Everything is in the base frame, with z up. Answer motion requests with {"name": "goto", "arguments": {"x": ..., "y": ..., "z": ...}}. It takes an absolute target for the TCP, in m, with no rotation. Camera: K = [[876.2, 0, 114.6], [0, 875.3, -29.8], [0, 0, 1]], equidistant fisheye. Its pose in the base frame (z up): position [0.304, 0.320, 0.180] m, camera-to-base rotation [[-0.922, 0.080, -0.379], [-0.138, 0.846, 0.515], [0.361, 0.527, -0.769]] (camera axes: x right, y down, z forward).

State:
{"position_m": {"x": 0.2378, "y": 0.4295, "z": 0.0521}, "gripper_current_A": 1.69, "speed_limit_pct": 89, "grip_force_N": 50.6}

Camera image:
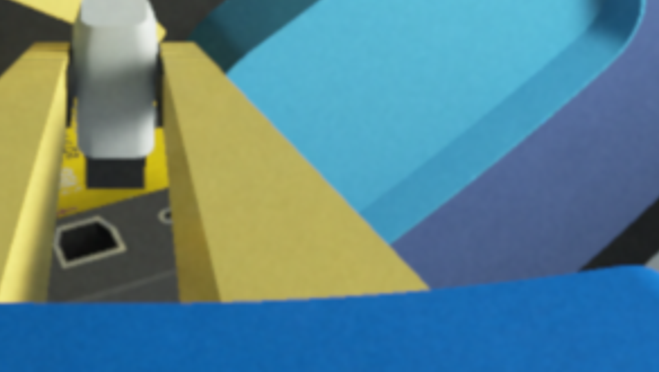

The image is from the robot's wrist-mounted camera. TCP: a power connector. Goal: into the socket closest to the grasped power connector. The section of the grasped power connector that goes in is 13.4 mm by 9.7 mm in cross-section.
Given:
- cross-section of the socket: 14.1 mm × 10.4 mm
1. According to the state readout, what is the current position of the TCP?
{"x": 0.2378, "y": 0.4295, "z": 0.0521}
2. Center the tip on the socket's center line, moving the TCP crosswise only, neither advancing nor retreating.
{"name": "goto", "arguments": {"x": 0.2441, "y": 0.4303, "z": 0.0492}}
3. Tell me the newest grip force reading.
50.6 N
